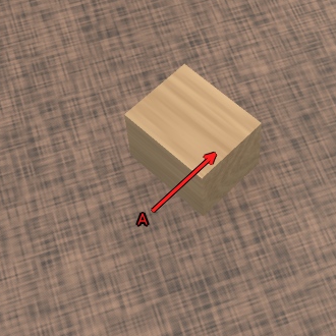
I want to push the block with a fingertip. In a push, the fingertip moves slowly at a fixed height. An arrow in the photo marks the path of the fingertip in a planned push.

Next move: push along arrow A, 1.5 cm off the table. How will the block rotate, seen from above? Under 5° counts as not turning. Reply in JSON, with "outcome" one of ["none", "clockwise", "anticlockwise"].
{"outcome": "anticlockwise"}
